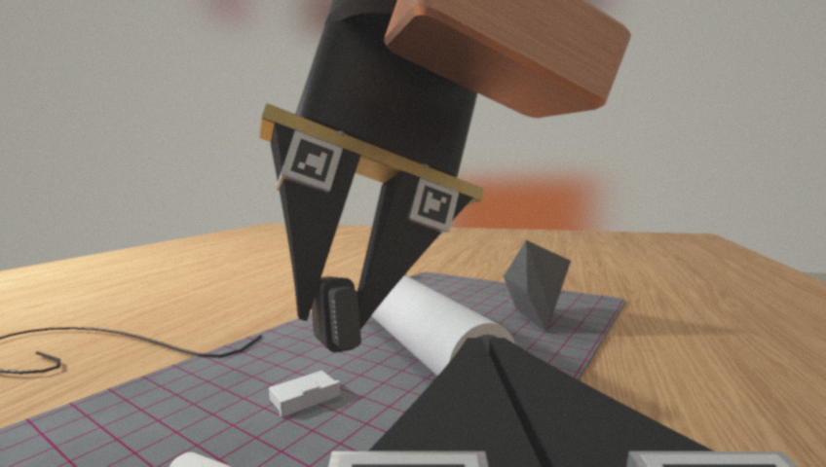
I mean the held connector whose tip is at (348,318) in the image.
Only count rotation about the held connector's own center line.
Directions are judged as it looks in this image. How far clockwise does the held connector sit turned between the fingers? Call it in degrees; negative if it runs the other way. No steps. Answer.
-22
